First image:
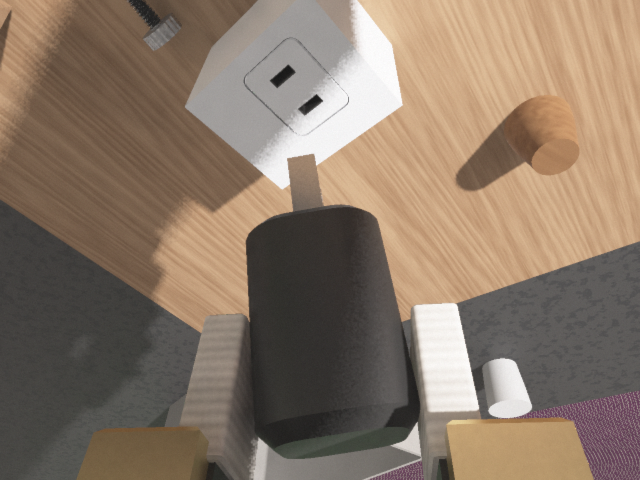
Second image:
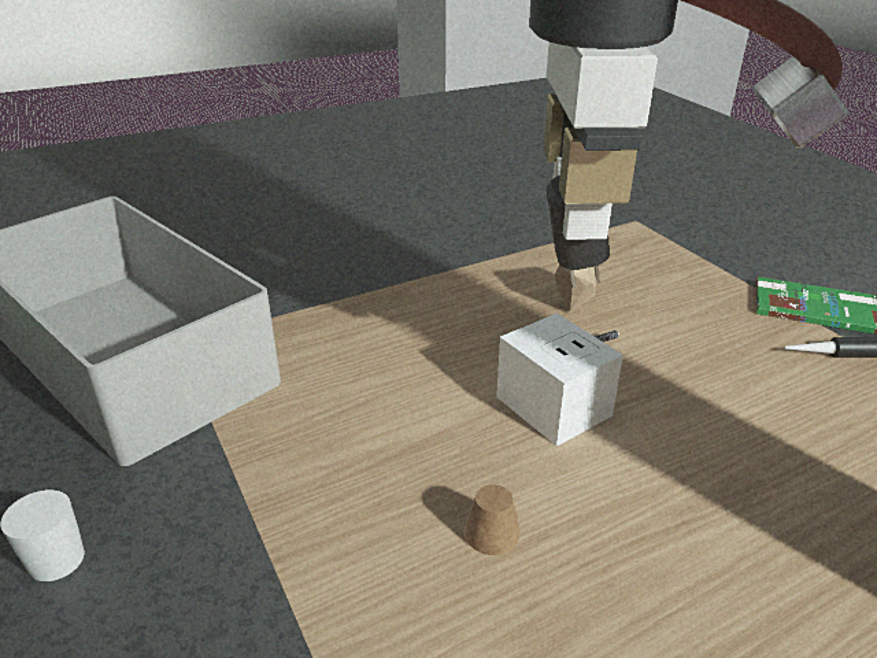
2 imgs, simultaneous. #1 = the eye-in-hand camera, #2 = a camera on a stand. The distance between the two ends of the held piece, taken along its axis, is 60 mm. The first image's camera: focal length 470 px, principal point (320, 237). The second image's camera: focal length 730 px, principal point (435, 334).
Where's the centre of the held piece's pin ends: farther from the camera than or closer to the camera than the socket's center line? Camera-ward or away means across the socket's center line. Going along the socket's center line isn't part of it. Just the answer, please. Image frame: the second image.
closer
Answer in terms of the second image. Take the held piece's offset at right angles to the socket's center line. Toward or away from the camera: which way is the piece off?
Toward the camera
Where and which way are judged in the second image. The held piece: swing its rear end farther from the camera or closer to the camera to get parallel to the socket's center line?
farther
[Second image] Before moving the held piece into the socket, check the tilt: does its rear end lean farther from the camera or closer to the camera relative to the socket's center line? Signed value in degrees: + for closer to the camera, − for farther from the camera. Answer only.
10
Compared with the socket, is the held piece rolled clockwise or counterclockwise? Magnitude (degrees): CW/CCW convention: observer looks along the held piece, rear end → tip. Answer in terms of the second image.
clockwise, 34°
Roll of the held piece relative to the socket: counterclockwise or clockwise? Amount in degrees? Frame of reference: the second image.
clockwise, 34°
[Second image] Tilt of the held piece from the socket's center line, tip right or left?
right
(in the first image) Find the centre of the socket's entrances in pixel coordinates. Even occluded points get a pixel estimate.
(296, 91)
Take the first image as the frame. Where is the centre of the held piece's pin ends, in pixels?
(304, 174)
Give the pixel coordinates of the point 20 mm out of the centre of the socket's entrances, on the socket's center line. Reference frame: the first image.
(292, 126)
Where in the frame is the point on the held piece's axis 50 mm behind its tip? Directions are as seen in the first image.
(334, 384)
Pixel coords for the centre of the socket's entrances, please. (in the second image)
(569, 347)
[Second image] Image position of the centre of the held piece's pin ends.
(585, 282)
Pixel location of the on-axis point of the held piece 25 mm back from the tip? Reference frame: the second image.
(581, 243)
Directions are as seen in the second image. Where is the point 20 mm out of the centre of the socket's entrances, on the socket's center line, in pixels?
(573, 318)
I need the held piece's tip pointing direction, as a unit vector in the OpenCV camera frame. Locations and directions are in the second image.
[0.22, 0.73, 0.65]
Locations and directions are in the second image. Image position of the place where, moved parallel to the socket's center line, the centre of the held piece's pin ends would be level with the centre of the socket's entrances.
(576, 353)
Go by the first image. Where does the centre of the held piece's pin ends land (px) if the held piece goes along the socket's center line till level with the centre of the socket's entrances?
(312, 81)
